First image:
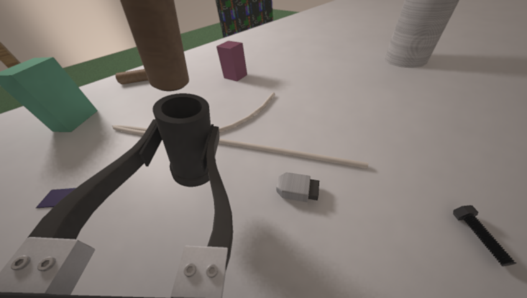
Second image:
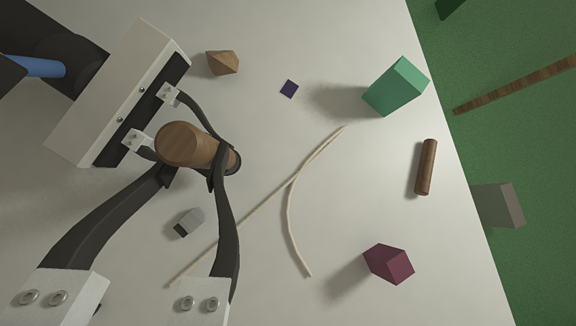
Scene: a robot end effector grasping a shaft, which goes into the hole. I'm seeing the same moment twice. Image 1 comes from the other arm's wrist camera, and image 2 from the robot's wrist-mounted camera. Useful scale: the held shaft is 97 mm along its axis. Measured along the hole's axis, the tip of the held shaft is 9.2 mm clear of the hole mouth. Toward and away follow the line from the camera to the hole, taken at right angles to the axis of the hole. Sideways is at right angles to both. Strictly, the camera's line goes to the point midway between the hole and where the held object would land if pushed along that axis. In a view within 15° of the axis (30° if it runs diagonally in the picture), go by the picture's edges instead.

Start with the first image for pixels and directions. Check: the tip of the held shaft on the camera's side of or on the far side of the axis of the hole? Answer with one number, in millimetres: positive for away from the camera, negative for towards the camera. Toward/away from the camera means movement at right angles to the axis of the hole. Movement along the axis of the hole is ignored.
10

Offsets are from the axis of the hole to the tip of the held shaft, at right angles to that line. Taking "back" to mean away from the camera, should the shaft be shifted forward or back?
forward

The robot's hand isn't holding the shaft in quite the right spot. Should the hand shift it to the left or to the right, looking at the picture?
It should shift it to the right.

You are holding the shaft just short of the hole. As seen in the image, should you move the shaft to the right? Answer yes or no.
Yes

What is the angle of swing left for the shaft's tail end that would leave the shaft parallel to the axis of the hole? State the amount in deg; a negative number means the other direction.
-2
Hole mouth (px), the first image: [182, 106]
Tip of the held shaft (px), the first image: [170, 83]
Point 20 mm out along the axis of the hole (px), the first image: [175, 73]
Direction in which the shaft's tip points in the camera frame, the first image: [-0.11, 0.68, 0.72]
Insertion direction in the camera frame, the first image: [-0.14, 0.69, 0.71]
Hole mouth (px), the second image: [214, 160]
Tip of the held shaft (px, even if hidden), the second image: [224, 158]
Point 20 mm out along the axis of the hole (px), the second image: [208, 159]
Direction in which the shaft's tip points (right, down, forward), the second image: [-0.11, 0.04, 0.99]
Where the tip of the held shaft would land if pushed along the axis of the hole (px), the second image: [226, 158]
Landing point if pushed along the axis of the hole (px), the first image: [174, 98]

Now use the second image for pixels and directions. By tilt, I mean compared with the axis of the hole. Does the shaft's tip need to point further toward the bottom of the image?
No

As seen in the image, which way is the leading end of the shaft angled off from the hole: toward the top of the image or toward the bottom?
bottom
